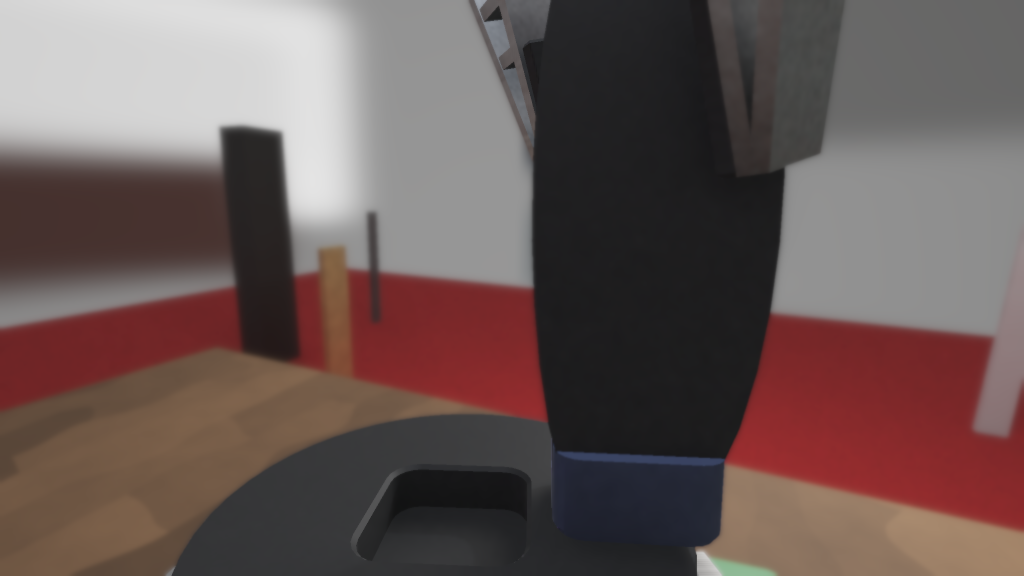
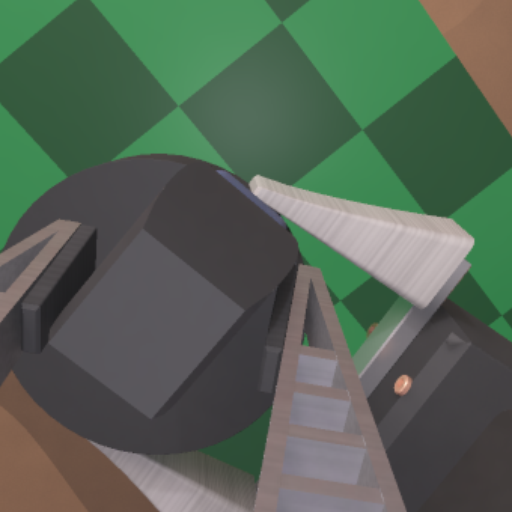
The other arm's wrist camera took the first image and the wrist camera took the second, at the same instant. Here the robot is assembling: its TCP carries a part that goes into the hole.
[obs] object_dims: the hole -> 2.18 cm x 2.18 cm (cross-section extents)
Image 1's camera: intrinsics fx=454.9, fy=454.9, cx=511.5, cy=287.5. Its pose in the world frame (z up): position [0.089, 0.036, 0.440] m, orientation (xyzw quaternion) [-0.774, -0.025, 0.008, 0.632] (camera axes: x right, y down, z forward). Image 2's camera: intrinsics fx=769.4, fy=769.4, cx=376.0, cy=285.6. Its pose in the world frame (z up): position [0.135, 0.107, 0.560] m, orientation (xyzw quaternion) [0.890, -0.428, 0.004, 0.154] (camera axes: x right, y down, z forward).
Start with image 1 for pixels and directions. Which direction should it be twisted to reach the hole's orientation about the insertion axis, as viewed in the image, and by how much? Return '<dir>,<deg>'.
counterclockwise,2
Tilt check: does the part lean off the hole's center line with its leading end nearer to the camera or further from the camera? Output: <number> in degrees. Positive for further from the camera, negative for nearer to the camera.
-1
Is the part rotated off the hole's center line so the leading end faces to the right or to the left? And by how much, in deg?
0°
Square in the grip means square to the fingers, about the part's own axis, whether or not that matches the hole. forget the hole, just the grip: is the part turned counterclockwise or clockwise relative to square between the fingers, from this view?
clockwise
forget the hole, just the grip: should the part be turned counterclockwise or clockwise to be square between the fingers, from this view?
counterclockwise
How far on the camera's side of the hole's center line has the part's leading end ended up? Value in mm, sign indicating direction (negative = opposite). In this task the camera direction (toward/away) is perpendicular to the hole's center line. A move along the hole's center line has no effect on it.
+0.2
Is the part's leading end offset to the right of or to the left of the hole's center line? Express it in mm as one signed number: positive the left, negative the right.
-24.5
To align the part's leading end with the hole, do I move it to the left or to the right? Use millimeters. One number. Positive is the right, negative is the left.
-24.5
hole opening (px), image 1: (451, 506)
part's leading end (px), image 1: (624, 497)
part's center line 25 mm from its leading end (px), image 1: (631, 320)
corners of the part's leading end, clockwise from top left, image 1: (554, 460), (676, 466), (723, 549), (556, 539)
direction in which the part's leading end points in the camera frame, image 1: [-0.01, 0.99, 0.11]
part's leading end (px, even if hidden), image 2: (225, 232)
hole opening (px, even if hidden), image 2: (155, 315)
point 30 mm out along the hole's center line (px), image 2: (120, 360)
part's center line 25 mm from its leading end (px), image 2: (206, 254)
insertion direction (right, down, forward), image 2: [-0.07, -0.23, 0.97]
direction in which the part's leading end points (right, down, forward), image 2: [-0.06, -0.23, 0.97]
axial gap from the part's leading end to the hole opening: 2.6 mm
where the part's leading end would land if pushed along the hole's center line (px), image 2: (226, 230)
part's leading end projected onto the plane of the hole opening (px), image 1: (624, 515)
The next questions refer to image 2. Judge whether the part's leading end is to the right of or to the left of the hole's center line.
right
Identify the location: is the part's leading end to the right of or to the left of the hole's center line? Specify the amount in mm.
16.1 mm right
